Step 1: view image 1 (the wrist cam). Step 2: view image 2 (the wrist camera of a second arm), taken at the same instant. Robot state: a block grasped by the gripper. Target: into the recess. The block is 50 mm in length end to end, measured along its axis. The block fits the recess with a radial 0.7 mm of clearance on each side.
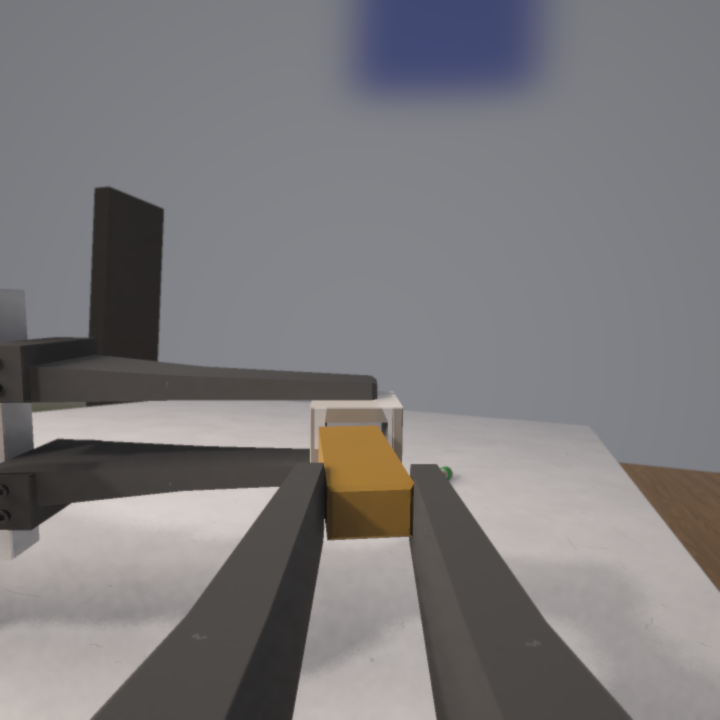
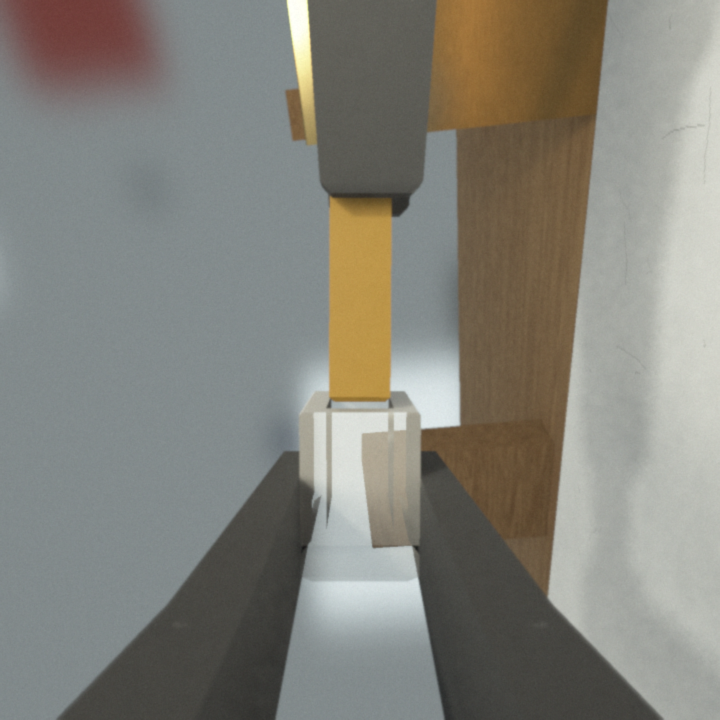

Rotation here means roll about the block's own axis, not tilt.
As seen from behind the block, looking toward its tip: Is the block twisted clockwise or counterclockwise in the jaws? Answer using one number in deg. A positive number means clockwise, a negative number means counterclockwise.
0
